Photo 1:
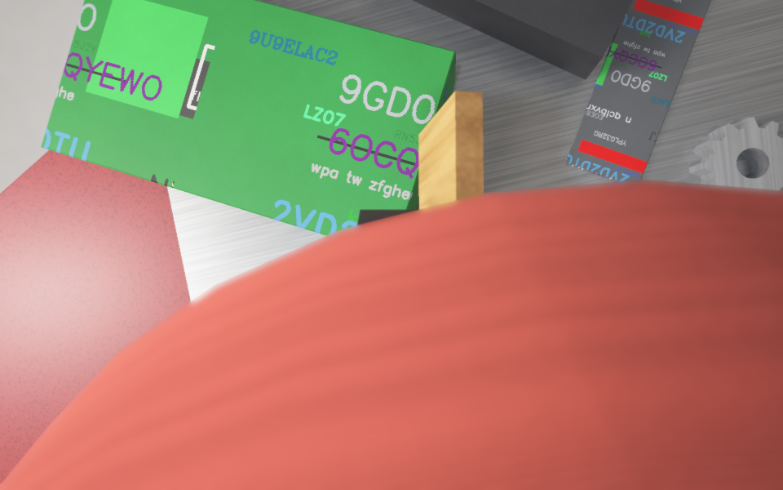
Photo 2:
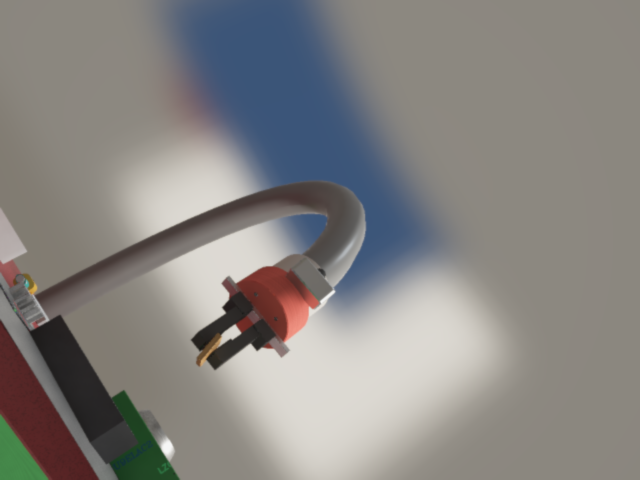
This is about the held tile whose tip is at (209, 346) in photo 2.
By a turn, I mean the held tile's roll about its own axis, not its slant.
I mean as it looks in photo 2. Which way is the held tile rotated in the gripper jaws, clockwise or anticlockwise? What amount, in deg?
anticlockwise, 11 degrees

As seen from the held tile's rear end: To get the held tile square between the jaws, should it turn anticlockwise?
yes

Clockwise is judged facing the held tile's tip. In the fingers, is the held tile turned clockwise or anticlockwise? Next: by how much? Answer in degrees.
anticlockwise, 11 degrees
